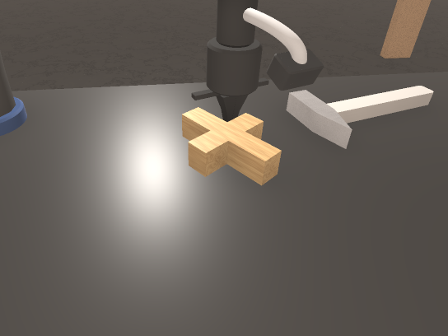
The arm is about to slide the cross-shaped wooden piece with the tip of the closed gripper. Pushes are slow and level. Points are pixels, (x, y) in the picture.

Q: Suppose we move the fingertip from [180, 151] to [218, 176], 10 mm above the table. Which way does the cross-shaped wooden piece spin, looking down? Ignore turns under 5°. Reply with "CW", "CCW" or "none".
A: CCW
